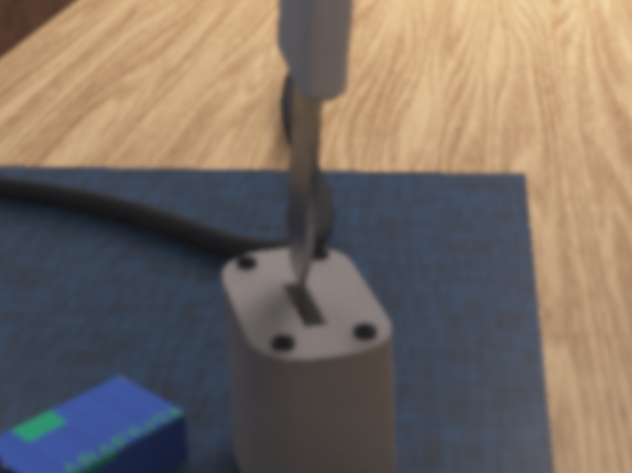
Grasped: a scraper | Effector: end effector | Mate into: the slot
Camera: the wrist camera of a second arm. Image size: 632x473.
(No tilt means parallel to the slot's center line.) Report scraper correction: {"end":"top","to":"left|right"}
{"end":"top","to":"left"}
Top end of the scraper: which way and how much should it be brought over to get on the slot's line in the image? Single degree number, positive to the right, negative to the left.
-5°
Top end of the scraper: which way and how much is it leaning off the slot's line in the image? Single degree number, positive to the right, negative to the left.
5°
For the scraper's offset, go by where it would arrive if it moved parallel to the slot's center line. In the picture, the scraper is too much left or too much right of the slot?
Too much left
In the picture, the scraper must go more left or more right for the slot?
More right
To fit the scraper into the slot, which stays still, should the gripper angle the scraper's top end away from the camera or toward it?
Angle the top end 10 degrees away from the camera.
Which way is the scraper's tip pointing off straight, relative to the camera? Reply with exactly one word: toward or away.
away
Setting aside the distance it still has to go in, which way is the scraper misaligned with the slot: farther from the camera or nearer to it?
Farther
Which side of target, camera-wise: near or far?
Far.
